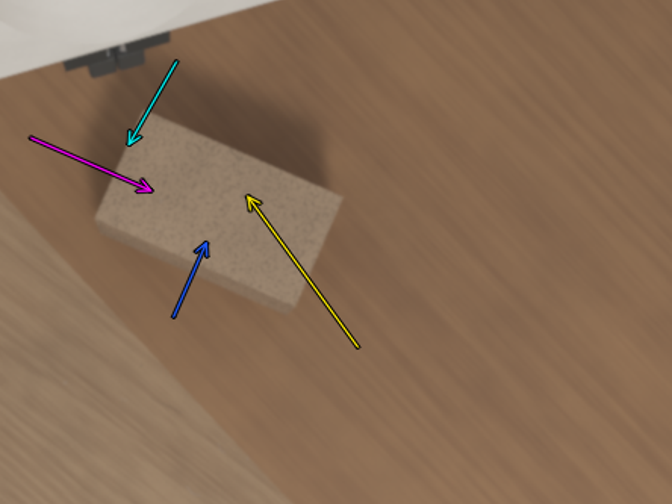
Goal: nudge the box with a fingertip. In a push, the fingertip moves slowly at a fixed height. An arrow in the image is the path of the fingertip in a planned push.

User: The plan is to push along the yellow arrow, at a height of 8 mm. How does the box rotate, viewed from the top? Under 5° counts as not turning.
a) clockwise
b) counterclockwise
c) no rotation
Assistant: b
